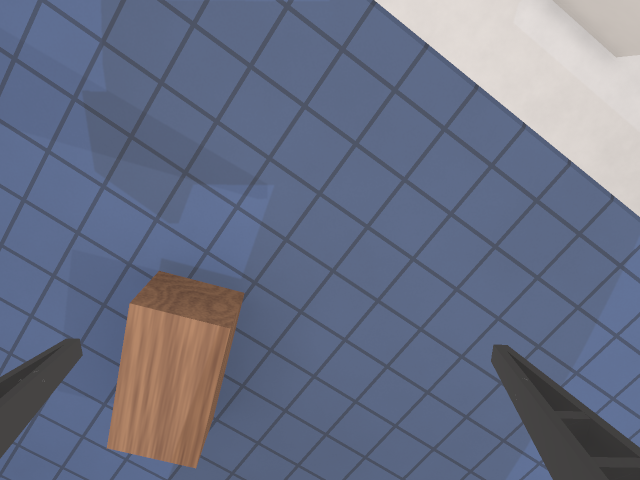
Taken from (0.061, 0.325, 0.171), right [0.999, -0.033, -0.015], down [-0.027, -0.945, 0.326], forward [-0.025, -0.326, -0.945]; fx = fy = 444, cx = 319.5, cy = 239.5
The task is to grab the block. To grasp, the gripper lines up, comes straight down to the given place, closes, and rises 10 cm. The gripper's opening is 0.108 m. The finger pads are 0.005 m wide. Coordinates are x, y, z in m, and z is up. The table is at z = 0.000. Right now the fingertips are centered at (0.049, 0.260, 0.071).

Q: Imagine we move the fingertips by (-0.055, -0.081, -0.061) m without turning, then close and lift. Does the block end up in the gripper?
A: No.

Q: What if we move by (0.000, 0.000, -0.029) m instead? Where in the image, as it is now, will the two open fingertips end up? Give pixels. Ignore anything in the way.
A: (127, 298) and (460, 302)

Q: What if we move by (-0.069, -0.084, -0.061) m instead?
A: (39, 435) and (274, 439)

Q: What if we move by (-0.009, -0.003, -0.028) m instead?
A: (100, 308) and (431, 313)

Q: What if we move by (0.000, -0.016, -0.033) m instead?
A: (140, 334) and (454, 338)

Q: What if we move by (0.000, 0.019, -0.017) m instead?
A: (99, 256) and (476, 261)

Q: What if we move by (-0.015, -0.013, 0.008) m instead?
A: (17, 407) and (437, 413)

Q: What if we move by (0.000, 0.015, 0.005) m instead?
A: (57, 303) and (504, 309)

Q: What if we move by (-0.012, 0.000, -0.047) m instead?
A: (117, 275) and (413, 279)
